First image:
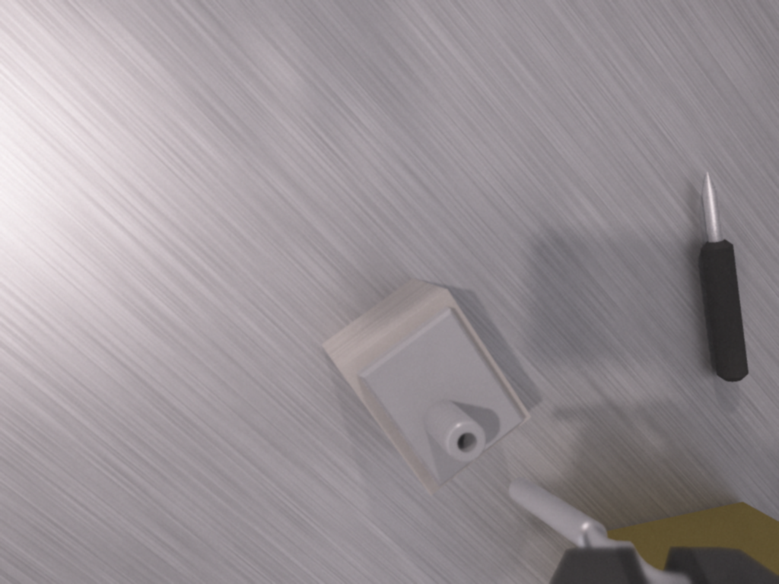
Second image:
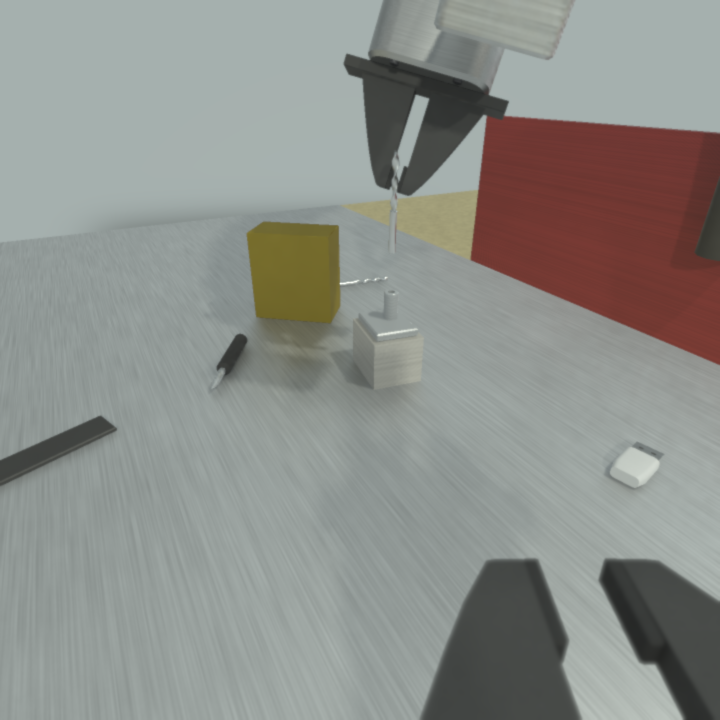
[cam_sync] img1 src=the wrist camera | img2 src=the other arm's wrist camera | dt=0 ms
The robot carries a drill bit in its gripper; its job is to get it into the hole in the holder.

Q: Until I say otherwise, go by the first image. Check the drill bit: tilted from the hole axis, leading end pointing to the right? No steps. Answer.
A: Yes
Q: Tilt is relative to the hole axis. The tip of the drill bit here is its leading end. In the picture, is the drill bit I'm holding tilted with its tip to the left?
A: No
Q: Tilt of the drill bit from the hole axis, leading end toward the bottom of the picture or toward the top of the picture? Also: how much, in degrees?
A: Down, 9 degrees
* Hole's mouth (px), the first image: [467, 442]
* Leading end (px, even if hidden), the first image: [519, 488]
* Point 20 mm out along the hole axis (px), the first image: [504, 478]
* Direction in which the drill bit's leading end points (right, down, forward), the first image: [-0.19, 0.04, 0.98]
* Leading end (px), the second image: [391, 252]
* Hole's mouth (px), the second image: [391, 291]
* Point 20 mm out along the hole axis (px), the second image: [392, 261]
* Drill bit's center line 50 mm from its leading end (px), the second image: [395, 168]
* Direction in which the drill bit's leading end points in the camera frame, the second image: [-0.01, 0.78, 0.63]
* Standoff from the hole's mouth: 25.6 mm
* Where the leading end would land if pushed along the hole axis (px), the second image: [390, 291]
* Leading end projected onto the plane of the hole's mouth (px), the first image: [469, 441]
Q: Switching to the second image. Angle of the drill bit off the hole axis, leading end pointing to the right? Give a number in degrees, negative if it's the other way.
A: -1
